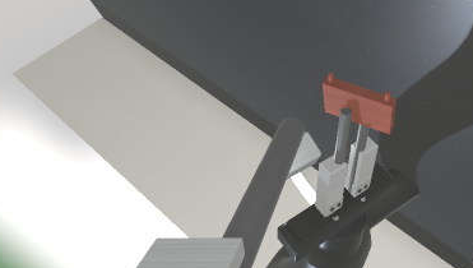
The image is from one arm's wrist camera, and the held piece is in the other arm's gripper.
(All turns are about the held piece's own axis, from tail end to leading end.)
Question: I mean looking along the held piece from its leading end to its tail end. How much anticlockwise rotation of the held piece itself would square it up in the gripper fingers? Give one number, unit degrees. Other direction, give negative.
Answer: -27

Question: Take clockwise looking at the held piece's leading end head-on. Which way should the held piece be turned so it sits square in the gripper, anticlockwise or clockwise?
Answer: clockwise
